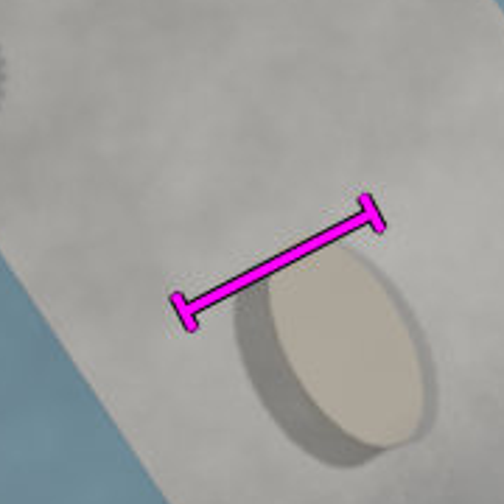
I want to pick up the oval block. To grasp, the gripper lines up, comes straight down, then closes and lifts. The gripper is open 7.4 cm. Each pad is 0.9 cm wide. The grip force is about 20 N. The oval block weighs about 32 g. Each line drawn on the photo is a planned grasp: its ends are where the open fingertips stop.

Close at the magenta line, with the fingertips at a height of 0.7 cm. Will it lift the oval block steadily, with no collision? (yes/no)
no
